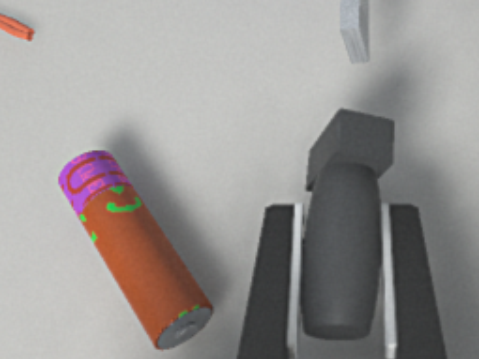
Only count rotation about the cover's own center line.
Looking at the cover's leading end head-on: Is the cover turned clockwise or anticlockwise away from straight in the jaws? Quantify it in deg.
Anticlockwise, 18.9°
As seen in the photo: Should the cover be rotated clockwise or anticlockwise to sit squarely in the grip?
Anticlockwise
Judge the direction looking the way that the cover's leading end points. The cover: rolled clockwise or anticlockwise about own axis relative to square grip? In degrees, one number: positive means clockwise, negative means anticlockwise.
18.9
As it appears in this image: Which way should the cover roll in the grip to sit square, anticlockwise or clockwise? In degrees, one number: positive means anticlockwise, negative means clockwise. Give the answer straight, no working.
18.9
